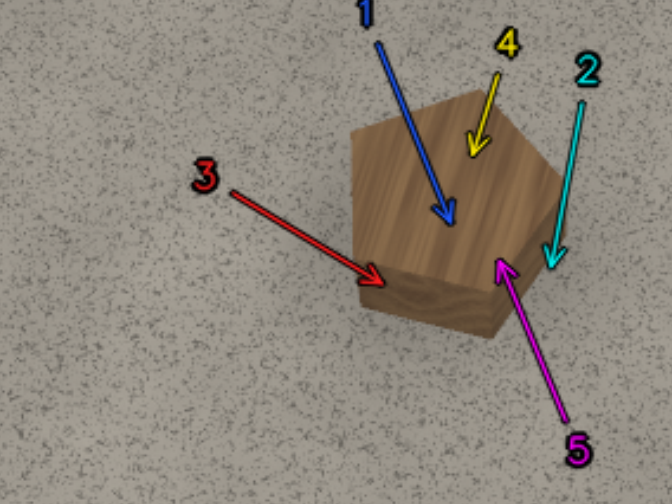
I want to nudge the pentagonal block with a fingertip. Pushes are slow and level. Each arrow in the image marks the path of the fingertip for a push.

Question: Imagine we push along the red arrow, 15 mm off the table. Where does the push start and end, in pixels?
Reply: From (232, 193) to (381, 283)

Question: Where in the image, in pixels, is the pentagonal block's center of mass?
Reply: (450, 216)

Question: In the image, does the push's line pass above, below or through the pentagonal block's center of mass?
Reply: Below it

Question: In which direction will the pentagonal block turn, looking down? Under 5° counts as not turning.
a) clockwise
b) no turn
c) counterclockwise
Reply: c
